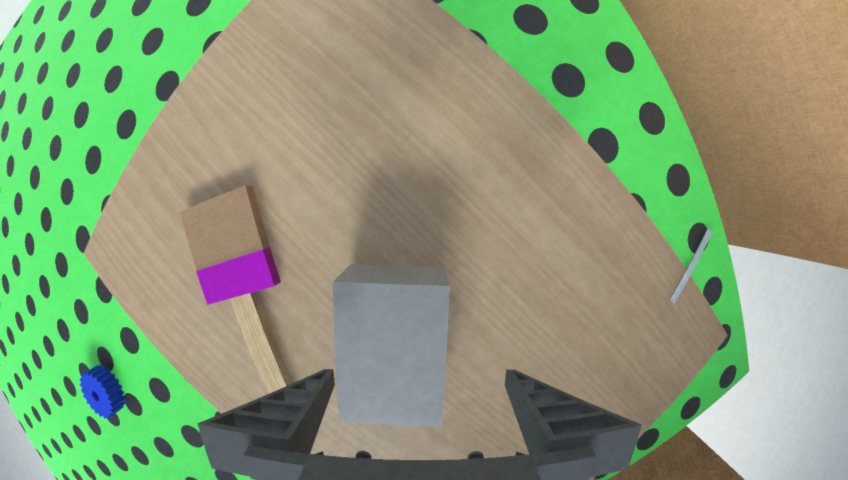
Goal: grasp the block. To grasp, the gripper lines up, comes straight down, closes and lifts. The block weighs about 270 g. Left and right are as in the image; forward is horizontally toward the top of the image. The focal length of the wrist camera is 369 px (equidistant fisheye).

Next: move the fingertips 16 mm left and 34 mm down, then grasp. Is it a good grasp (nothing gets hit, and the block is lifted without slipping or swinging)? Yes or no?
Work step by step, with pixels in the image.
Open fingertips: [320, 349] and [465, 351]
Their height above the table: 46 mm
Way in: clear.
The fingers overlap it by 8 mm from their tips.
Width at the pads: 61 mm
Once gripped, the pads press on it head-on.
Weight: about 270 g
Center of mass: [393, 342], 3 mm horizontally from the middle of where it's gripped
The pads can hold that.
Answer: Yes

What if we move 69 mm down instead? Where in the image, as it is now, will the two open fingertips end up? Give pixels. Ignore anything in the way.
[356, 329] and [483, 330]

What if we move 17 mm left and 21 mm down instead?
[313, 359] and [467, 362]

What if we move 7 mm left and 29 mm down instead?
[333, 353] and [482, 354]

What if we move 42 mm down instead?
[348, 345] and [490, 346]
